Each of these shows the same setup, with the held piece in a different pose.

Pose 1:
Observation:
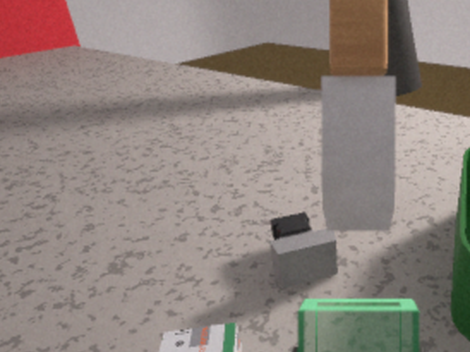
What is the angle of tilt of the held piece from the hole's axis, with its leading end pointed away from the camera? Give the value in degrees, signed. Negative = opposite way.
0
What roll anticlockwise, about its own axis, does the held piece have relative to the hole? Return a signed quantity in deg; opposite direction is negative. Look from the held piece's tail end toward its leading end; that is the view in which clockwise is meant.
0
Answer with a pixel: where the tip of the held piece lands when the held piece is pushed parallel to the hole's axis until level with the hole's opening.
(358, 304)
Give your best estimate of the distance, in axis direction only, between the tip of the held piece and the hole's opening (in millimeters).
24.2 mm

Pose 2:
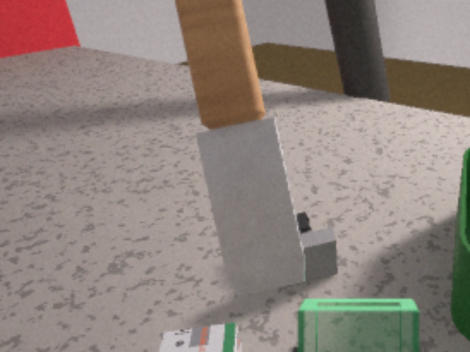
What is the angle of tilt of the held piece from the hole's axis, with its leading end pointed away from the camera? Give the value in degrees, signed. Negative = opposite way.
-1
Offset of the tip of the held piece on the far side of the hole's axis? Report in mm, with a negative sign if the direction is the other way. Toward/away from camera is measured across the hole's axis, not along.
-10.2
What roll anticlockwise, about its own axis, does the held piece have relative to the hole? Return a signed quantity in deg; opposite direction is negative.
0
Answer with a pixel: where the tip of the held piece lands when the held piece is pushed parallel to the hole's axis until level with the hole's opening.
(270, 314)
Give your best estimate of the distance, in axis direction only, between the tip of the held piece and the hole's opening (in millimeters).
7.7 mm

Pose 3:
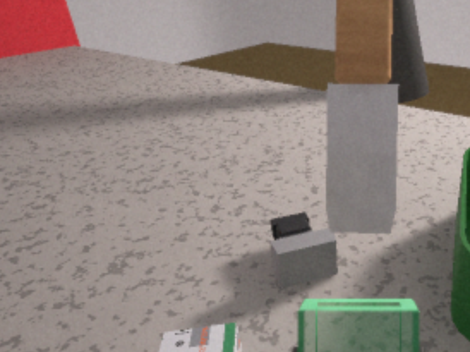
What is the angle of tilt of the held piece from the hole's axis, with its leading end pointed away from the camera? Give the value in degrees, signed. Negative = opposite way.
1
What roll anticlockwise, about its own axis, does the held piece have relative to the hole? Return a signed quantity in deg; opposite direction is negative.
-1
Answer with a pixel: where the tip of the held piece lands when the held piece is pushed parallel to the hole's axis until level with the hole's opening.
(360, 300)
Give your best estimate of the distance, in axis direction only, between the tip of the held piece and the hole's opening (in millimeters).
23.1 mm

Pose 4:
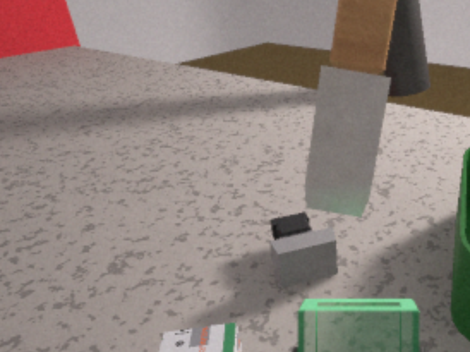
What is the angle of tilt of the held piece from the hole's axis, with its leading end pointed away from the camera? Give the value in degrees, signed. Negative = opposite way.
14
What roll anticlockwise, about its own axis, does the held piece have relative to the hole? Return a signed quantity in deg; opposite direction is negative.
0
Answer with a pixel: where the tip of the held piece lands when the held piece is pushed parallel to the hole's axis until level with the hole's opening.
(334, 293)
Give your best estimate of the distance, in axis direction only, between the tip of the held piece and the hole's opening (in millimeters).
29.7 mm

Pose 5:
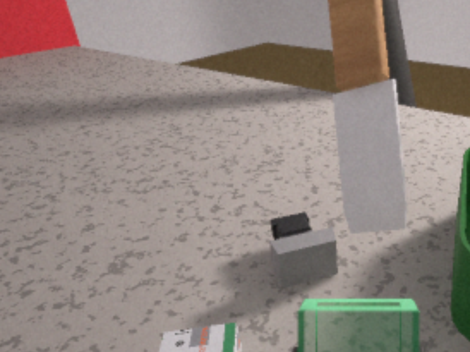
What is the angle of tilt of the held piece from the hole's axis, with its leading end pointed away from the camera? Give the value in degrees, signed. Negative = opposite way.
-3
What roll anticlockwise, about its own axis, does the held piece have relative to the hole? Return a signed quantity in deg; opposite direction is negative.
-28
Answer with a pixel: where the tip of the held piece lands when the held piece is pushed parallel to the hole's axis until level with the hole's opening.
(377, 299)
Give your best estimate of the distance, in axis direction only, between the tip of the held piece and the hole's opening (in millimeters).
23.5 mm

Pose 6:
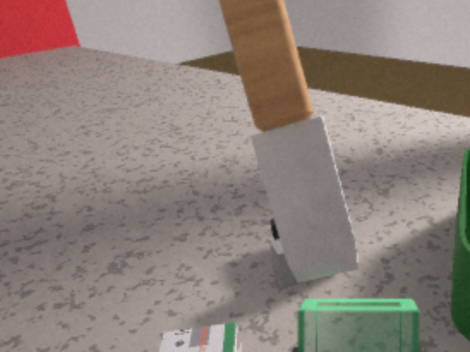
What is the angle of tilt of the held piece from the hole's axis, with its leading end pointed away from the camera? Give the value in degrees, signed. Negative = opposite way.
6
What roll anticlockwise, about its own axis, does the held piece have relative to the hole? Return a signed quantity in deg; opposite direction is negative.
-7
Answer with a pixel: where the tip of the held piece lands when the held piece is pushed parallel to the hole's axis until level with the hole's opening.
(328, 304)
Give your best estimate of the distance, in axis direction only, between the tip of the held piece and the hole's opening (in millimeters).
9.5 mm

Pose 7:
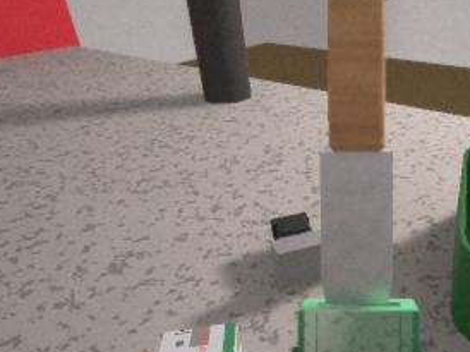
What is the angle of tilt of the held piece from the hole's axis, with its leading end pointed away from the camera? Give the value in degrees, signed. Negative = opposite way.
0
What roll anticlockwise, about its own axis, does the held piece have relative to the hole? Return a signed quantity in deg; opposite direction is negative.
0
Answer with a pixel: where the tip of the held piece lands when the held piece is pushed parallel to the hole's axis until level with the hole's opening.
(356, 304)
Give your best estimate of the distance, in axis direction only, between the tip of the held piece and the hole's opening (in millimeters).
0.2 mm

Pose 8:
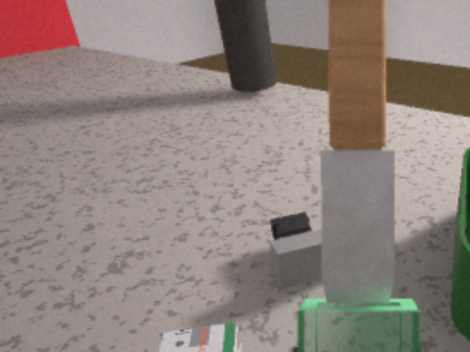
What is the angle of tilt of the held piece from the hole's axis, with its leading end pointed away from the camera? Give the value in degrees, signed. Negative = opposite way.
0
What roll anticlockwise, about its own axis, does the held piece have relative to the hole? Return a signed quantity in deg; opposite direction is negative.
0
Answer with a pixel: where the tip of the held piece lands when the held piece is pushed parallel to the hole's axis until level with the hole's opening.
(357, 304)
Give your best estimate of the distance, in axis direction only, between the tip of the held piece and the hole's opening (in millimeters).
0.5 mm
